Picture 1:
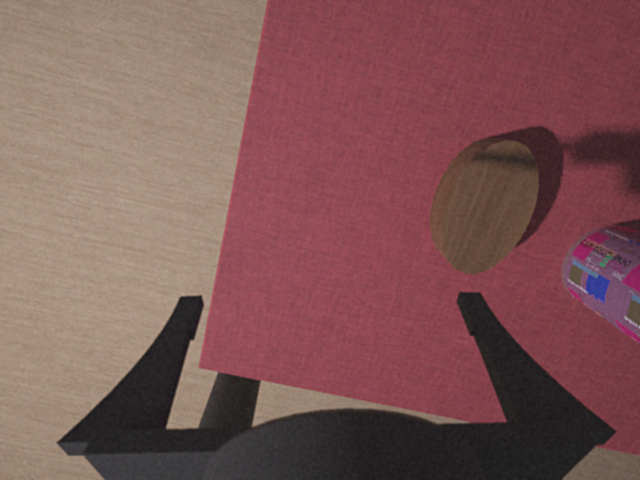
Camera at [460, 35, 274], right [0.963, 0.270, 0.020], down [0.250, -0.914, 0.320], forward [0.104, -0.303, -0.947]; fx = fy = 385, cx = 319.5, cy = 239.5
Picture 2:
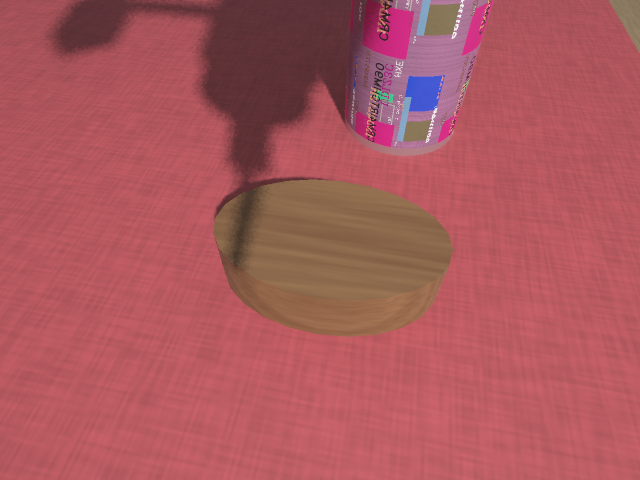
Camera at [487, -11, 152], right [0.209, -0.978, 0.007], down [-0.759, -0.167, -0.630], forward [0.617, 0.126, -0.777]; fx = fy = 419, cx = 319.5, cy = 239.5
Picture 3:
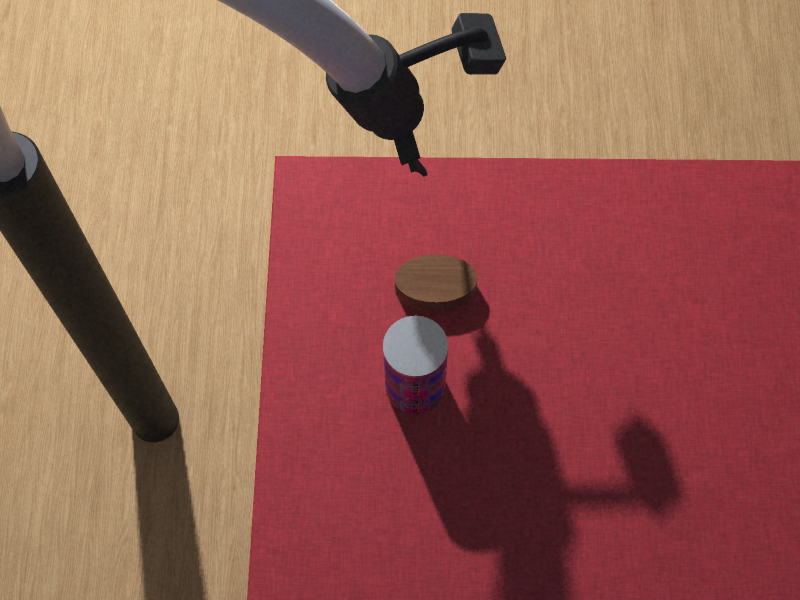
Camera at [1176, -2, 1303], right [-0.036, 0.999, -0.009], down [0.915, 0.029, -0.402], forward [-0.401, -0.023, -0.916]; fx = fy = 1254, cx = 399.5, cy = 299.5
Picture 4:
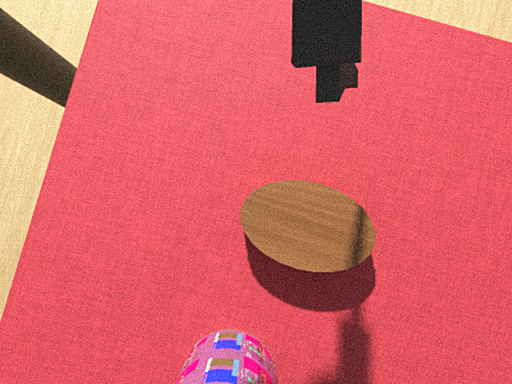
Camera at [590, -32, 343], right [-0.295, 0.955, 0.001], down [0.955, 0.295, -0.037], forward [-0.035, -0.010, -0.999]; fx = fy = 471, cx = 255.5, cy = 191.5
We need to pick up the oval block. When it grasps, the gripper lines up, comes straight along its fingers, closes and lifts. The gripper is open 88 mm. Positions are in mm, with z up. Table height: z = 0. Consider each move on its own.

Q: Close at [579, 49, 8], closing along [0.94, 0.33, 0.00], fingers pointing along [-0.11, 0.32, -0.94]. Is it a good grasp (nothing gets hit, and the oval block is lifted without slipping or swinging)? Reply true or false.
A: false

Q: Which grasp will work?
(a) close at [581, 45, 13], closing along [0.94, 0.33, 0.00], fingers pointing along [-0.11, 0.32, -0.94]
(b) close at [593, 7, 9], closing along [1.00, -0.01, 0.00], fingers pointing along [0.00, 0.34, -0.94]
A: (b)

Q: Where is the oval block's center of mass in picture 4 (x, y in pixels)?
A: [305, 225]

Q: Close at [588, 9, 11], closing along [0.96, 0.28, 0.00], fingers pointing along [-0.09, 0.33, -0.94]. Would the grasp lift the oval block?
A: Yes

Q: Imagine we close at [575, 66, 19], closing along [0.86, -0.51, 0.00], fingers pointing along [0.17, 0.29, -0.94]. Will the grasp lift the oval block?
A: No.

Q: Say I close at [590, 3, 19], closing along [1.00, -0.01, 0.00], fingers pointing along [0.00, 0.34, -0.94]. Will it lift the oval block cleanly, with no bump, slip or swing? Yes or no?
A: Yes

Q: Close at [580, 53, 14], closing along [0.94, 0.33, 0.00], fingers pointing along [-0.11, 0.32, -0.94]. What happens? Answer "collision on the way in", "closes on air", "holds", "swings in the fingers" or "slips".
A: slips

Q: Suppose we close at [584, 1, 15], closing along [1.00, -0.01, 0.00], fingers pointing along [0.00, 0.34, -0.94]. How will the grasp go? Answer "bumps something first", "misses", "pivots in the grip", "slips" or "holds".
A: holds

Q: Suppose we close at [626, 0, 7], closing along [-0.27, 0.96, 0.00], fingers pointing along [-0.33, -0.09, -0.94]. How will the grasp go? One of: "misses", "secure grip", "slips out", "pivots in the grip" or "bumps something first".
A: bumps something first

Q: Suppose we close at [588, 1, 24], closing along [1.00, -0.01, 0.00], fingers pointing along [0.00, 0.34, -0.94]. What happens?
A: It's held firmly, and lifts cleanly.

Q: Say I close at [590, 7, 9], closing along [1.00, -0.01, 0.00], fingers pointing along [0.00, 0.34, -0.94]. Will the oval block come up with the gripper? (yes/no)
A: yes
